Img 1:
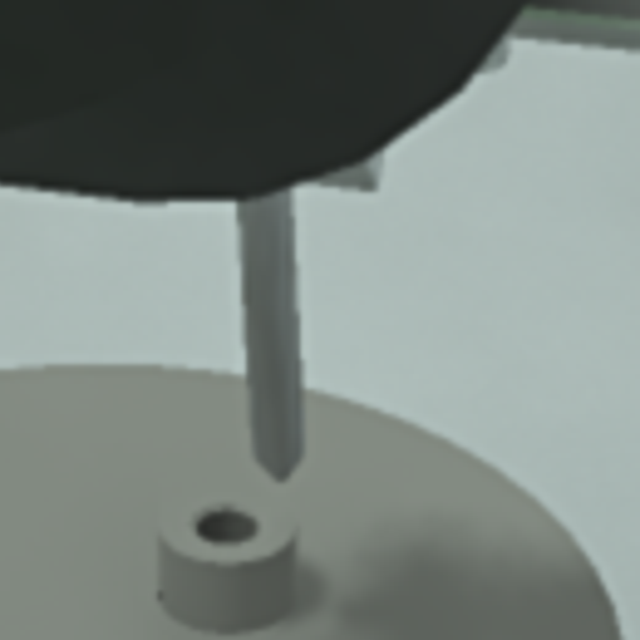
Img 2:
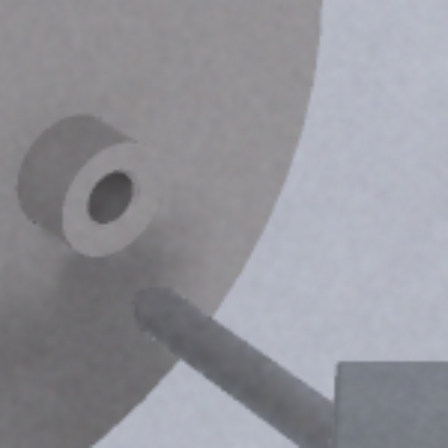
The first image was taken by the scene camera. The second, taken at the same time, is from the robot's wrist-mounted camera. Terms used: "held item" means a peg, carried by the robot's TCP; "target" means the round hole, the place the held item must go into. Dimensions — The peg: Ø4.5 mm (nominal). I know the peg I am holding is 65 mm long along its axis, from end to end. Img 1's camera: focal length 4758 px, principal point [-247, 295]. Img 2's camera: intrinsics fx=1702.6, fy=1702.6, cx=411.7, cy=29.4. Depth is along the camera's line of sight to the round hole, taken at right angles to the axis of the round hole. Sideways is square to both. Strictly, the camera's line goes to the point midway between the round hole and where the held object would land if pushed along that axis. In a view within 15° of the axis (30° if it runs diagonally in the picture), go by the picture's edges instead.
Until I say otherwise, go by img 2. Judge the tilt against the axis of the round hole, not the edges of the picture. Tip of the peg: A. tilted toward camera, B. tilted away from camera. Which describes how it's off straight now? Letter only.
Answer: B
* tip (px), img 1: [280, 477]
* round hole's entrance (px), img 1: [227, 523]
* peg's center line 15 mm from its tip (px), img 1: [271, 327]
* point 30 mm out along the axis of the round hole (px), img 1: [225, 217]
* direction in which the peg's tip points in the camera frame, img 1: [0.11, 0.83, 0.55]
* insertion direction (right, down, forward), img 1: [0.06, 0.85, 0.52]
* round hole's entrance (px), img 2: [113, 199]
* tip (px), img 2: [139, 297]
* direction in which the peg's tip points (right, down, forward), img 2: [-0.68, -0.31, 0.67]
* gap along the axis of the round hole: 7.8 mm
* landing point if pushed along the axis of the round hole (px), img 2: [88, 262]
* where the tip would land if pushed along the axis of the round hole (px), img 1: [280, 555]
